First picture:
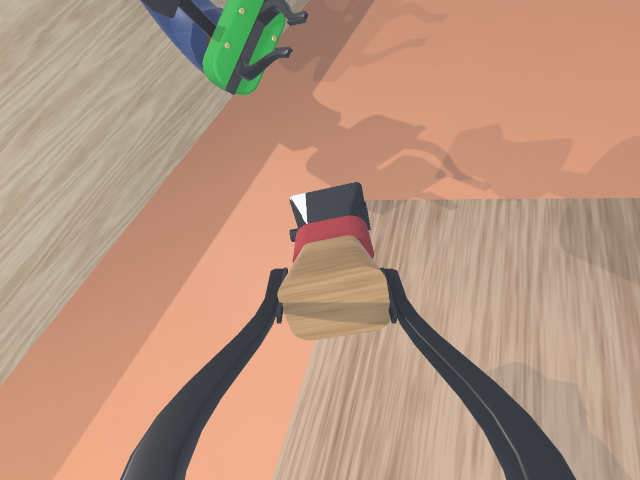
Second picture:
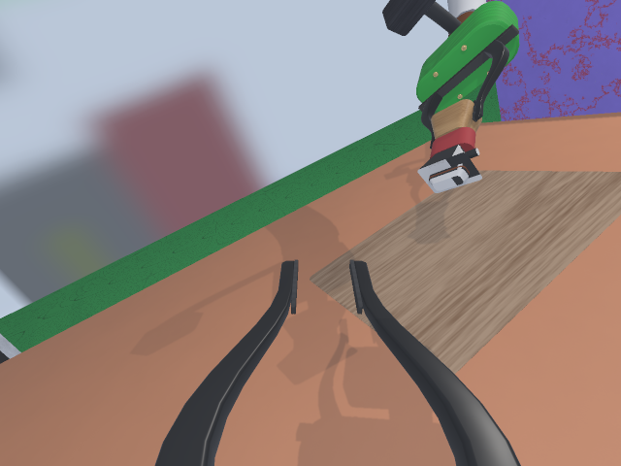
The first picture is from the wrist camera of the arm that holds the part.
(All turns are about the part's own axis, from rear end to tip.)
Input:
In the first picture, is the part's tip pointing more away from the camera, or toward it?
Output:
Away

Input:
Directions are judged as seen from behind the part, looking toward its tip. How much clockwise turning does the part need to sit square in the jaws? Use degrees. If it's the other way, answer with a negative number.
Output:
13

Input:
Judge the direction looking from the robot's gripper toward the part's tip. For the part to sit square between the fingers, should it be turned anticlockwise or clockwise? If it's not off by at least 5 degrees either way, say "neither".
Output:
Clockwise

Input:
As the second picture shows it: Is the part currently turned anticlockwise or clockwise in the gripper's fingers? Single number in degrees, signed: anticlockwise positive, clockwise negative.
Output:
-13

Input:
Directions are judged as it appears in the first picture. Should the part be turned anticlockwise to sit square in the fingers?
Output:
No
